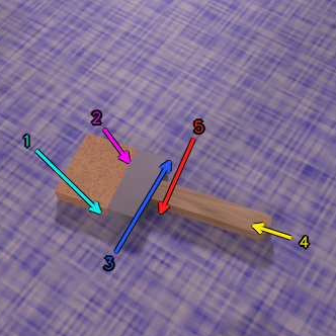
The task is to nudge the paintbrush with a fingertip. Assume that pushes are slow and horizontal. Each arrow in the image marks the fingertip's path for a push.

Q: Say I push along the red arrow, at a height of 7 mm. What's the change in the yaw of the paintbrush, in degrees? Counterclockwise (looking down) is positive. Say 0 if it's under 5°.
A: -24
